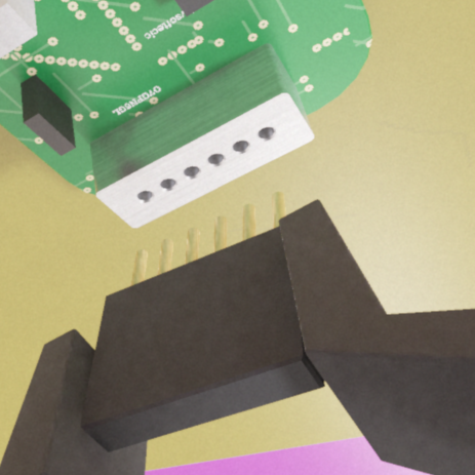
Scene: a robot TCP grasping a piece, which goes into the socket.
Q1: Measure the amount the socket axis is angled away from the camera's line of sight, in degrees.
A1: 48

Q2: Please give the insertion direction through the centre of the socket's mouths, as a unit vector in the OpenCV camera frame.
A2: [-0.17, -0.83, 0.53]

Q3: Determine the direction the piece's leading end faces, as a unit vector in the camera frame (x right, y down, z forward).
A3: [0.05, -0.69, 0.72]

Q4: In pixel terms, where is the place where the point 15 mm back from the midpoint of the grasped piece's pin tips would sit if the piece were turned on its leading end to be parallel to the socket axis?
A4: (234, 341)

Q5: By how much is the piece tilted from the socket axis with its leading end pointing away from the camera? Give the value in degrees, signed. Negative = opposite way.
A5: 16

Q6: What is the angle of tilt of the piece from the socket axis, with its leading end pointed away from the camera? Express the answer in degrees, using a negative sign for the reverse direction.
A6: 16

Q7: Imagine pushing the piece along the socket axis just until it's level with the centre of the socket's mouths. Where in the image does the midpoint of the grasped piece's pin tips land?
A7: (189, 150)

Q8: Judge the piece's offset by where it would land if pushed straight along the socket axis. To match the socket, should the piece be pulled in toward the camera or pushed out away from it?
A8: Pushed out

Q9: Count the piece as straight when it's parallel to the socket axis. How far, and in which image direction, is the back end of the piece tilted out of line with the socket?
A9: 10° to the left

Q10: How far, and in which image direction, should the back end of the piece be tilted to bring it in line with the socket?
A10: 10° to the right

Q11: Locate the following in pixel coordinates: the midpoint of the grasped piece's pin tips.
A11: (207, 226)

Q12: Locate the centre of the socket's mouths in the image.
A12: (203, 166)
